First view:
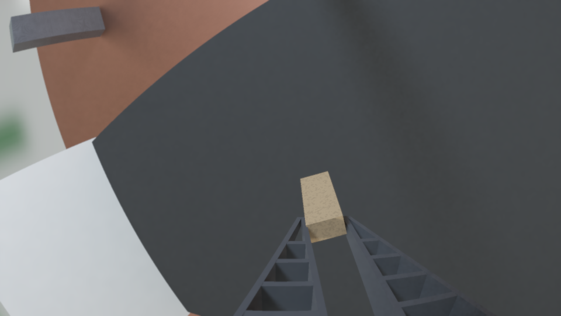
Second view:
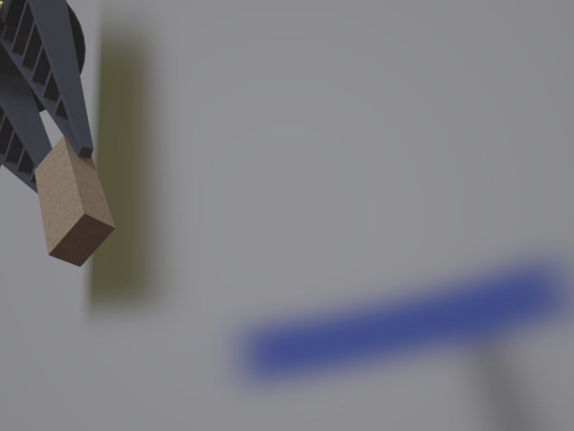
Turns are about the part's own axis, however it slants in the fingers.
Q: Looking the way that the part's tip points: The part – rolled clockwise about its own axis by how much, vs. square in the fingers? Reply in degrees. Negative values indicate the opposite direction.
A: -17.0
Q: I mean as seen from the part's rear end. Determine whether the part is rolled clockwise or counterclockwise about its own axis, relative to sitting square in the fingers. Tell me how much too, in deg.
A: 17.0° counterclockwise
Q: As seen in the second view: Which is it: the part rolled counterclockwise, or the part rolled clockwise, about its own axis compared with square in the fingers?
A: Clockwise
